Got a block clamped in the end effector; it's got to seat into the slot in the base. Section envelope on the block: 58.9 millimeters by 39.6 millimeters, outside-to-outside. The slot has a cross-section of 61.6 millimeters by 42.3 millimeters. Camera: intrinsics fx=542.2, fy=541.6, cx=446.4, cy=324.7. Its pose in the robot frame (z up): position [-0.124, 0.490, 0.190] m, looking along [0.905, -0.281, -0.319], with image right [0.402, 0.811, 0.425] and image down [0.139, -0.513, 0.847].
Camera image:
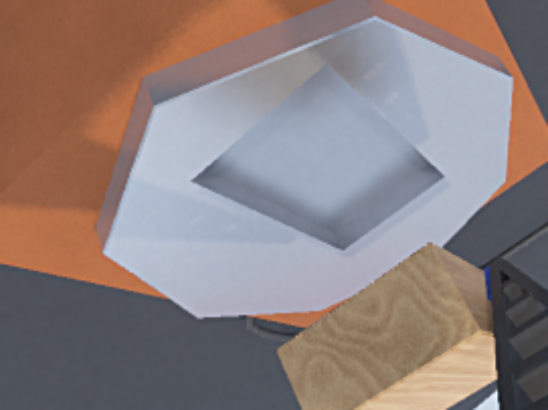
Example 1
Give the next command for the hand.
Tilt the block's rear end 3° nearer to the camera, pivoting on its leading end. Move the block 3 mm to the left. Then push it straight in.
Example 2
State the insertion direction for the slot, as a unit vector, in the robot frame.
[0.00, 0.00, -1.00]
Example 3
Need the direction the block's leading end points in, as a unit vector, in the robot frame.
[-0.06, -0.01, -1.00]
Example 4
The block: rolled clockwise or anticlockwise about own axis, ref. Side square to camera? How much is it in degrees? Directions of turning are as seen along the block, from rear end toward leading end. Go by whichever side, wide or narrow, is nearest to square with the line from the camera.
Anticlockwise, 19°
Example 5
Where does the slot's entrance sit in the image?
(336, 178)
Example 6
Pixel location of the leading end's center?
(414, 313)
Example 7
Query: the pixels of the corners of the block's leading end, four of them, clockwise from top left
(279, 347), (429, 242), (511, 288), (404, 356)
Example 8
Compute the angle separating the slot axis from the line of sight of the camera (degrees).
53°
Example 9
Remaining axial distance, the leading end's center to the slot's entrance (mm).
46 mm
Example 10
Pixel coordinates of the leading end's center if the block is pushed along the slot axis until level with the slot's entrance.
(345, 172)
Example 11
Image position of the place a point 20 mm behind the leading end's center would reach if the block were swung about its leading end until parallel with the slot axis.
(448, 385)
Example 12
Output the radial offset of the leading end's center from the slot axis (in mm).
3 mm
